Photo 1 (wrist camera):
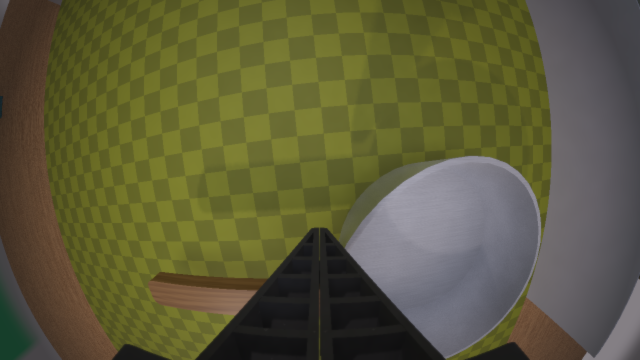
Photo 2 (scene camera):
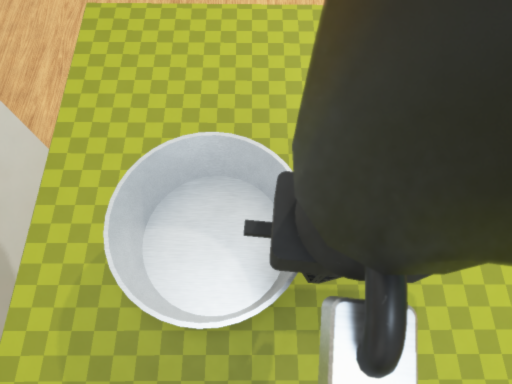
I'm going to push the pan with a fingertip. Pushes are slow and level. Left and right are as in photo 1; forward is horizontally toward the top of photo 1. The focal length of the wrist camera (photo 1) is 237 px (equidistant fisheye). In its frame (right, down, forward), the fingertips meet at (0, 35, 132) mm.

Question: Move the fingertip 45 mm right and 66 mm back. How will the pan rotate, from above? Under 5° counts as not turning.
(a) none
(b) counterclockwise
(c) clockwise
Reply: b

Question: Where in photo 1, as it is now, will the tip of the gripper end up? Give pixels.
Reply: (382, 321)

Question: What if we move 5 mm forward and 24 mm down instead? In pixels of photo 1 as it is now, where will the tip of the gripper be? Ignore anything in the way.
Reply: (319, 220)

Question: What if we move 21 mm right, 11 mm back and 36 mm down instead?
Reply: (347, 235)

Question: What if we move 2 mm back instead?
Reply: (319, 246)

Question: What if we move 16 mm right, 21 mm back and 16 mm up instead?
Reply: (348, 288)

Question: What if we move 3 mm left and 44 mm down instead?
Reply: (315, 217)

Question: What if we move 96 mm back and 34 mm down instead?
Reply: (319, 322)
